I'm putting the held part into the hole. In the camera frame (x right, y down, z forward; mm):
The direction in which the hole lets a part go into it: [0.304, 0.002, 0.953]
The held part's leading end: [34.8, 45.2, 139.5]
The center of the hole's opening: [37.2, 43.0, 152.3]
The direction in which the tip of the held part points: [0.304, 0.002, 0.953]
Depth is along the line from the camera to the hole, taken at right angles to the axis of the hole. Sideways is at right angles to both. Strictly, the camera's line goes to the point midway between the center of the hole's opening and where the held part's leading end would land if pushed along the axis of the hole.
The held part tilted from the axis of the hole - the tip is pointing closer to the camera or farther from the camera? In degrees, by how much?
0 degrees
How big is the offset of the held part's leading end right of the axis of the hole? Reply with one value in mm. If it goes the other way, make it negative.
2.1
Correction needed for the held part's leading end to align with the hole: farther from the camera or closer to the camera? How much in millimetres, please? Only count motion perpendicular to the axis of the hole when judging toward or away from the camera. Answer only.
Closer, 1.8 mm
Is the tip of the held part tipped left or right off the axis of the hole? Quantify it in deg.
0 degrees
